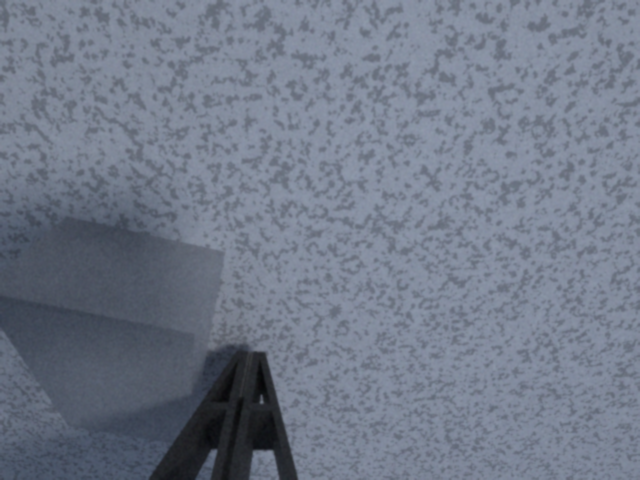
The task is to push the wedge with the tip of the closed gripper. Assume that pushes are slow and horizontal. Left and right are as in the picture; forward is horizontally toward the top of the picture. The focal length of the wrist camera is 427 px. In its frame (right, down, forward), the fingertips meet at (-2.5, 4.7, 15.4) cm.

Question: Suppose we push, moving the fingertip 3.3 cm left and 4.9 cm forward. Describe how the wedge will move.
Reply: It slides, and turns counterclockwise by about 35° (seen from above).

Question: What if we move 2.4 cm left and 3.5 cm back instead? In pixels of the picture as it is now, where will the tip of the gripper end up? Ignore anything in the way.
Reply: (198, 431)

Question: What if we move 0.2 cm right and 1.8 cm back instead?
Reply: (261, 403)

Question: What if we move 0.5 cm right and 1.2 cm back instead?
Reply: (268, 392)
